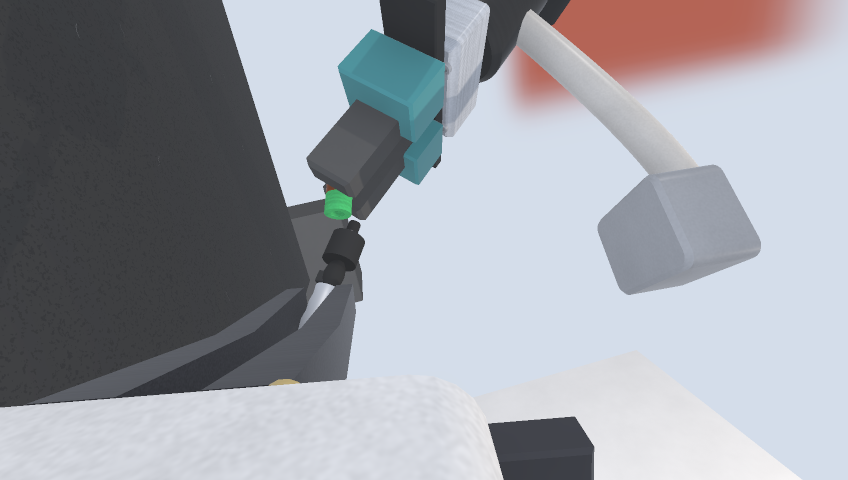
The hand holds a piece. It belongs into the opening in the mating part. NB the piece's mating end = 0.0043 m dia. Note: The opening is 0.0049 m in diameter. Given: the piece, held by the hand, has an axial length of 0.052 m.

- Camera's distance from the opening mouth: 13.6 cm
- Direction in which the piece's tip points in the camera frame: [0.23, -0.82, 0.53]
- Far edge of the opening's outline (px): (337, 216)
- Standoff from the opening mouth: 4 mm

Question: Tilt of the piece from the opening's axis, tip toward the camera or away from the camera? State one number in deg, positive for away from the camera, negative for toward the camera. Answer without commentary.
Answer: 9.3

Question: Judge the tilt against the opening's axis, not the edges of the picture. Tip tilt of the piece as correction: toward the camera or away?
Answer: As correction, the tip should be tilted 9.3° toward the camera.
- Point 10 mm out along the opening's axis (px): (335, 240)
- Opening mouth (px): (337, 214)
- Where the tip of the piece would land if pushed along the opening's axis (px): (355, 213)
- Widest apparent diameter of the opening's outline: 14 px
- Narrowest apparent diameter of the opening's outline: 6 px
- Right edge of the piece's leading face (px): (360, 225)

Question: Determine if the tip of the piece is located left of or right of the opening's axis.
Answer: Right

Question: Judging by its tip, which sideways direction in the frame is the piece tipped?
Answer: Right
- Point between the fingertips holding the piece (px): (322, 299)
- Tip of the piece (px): (355, 223)
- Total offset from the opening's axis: 6 mm
